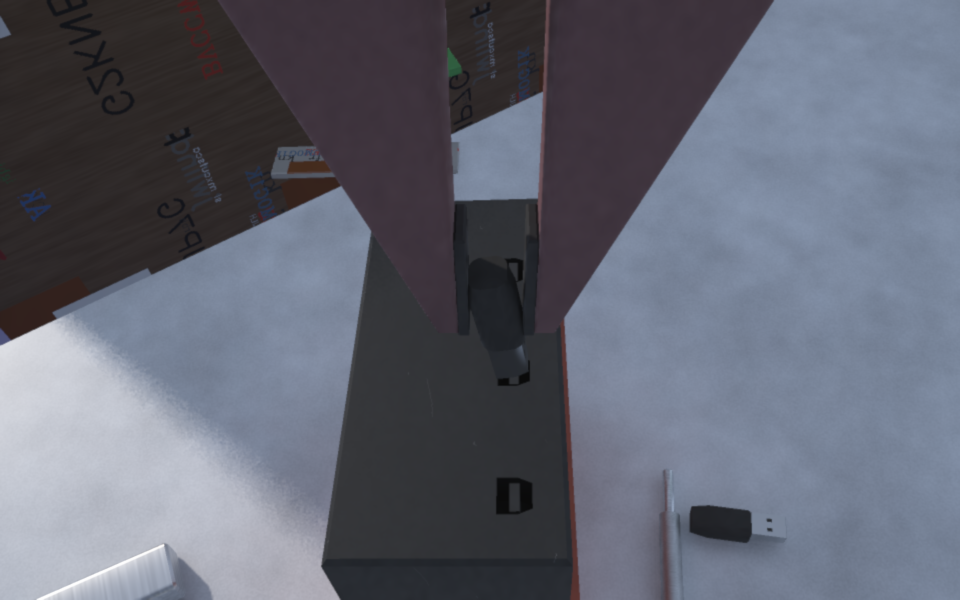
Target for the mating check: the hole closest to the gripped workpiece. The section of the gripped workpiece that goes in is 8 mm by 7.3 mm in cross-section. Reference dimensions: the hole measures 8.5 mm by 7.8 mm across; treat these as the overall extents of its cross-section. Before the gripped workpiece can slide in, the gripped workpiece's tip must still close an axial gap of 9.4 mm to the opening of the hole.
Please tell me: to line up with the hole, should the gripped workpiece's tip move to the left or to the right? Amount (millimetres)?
0.2 mm right
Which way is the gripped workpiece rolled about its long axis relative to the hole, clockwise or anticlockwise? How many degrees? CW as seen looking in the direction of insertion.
0°
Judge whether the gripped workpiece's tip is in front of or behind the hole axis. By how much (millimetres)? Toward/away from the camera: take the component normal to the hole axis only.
4.2 mm in front
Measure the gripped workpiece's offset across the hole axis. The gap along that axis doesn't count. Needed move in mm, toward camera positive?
-4.2 mm
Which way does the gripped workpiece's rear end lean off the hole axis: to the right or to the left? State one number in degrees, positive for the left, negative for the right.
+7
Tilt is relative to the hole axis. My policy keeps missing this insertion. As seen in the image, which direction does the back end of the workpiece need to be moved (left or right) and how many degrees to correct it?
Right, 7 degrees
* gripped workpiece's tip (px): [512, 363]
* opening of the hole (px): [513, 370]
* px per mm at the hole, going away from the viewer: 3.5
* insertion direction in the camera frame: [0.06, 0.63, 0.78]
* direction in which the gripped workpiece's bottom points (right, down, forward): [0.18, 0.62, 0.76]
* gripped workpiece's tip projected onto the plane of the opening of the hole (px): [513, 385]
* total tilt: 7°
